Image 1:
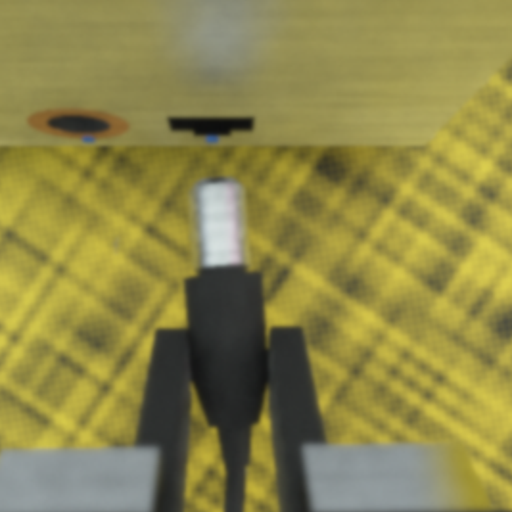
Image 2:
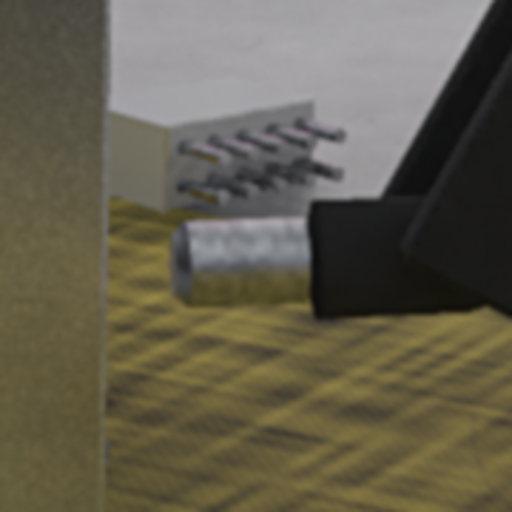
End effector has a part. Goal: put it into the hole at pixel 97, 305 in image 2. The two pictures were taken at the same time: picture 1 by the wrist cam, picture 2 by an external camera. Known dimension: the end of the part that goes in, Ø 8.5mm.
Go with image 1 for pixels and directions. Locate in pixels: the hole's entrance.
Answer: x=78, y=124
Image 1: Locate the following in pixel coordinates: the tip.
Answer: x=215, y=182
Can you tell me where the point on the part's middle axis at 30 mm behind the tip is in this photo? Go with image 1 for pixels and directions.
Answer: x=231, y=384
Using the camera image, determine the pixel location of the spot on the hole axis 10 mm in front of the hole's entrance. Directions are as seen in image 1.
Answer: x=79, y=193
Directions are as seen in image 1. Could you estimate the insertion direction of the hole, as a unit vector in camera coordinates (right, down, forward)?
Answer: [0.01, -1.00, -0.04]
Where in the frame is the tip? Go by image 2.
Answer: x=173, y=265
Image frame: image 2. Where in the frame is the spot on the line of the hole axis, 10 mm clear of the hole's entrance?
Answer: x=207, y=306
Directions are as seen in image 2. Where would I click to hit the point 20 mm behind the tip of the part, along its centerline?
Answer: x=375, y=257
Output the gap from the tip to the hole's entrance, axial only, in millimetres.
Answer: 7.9 mm
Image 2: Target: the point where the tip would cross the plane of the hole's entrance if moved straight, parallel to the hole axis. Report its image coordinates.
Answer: x=92, y=265
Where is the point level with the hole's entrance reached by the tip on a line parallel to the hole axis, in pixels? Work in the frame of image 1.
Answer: x=215, y=128
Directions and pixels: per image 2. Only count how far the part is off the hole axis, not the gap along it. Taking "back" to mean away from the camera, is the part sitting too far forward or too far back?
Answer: too far back
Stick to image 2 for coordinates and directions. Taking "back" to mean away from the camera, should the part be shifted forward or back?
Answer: forward
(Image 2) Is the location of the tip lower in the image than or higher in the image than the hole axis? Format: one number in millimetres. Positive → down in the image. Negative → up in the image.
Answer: -3.8
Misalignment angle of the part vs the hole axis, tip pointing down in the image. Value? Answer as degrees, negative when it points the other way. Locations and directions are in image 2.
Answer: 3
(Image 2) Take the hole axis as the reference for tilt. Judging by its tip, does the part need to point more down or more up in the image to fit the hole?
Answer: up
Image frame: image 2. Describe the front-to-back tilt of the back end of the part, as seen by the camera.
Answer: Leaning away from the camera
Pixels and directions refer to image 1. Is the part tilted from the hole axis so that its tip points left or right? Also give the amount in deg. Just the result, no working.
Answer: Left, 5 degrees
